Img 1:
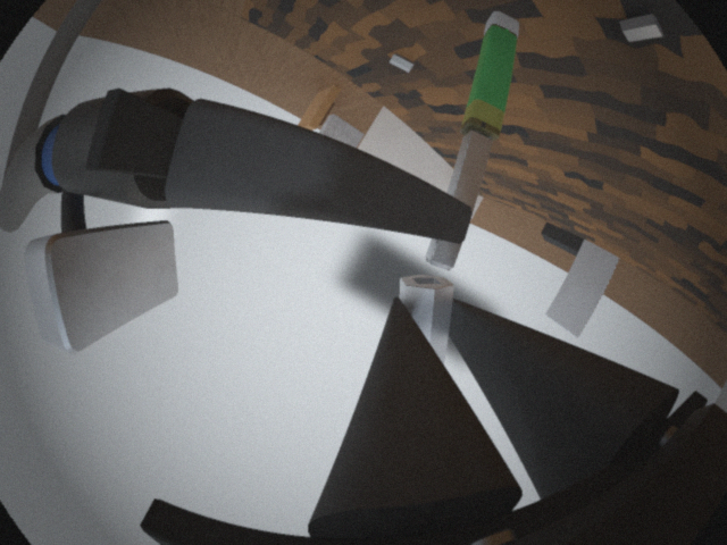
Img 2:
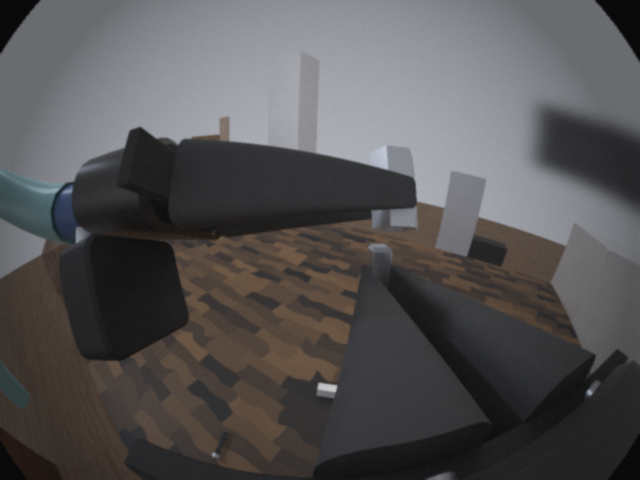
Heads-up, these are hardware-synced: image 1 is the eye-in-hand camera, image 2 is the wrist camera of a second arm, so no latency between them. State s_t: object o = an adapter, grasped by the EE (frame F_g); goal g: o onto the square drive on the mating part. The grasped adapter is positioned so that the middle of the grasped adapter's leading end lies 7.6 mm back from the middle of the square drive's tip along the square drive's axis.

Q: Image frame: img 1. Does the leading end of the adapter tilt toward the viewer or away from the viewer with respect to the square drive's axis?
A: Toward
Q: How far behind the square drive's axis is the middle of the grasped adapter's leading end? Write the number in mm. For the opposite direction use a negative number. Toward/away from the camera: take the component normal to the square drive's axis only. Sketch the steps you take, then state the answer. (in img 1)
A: Img 1: leading end at (426, 280), square drive at (437, 266)
Img 2: leading end at (395, 229), square drive at (380, 245)
Let g be the gap along the axis, d the offset away from img 1's camera, and s the offset to the right in img 1
s ≈ -2.0 mm
In img 1 it looks 7.1 mm out along the axis: 1.0 g - 0.07 d = 7.1
In img 2 it looks 6.6 mm across the axis (right is positive): 0.81 d - 0.59 s = 6.6
Solving: g = 7.6 mm, d = 6.7 mm
Answer: +6.7
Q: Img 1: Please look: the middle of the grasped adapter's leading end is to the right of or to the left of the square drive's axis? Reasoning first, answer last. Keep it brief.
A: Leading end at (426, 280), square drive at (437, 266)
Gap along the axis ≈ 7.6 mm
Pushed straight on, it lands at (433, 263)
Its miss has a component of 5.3 px to the left
Scale that way ≈ 2.57 px/mm
Offset = 5.3 / 2.57 = 2.1 mm
Answer: Left
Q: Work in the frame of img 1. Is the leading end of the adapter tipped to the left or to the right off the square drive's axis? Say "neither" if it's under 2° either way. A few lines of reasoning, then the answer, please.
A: Leading end at (426, 280)
20 mm back along its center line: (423, 326)
If it were straight, that would be at (409, 324)
The difference has a component of 13.4 px to the right
At about 2.34 px/mm, that's 13.4 / 2.34 = 5.7 mm
Its back end leans asin(5.7 / 20) = 17° that way, so its leading end points to the left
Answer: Left
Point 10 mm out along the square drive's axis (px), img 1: (428, 290)
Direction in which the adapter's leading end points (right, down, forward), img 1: [0.00, -0.97, -0.25]
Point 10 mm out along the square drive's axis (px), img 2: (381, 224)
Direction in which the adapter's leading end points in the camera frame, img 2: [-0.01, 1.00, -0.04]
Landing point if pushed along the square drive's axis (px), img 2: (394, 245)
